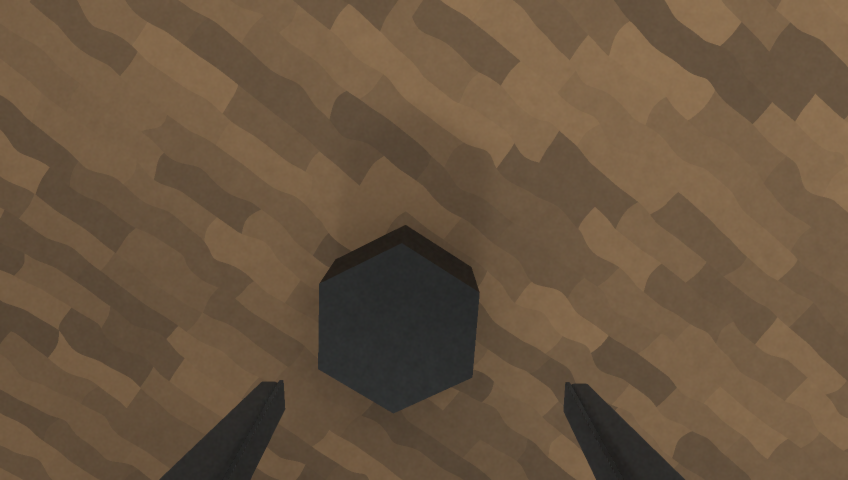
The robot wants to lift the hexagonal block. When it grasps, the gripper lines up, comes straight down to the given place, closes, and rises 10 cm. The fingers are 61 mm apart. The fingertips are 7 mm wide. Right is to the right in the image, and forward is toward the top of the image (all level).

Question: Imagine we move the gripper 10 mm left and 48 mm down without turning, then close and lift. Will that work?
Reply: Yes

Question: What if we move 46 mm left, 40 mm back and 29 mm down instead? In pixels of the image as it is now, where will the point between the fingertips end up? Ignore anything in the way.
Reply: (264, 467)

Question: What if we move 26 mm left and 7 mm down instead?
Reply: (310, 380)
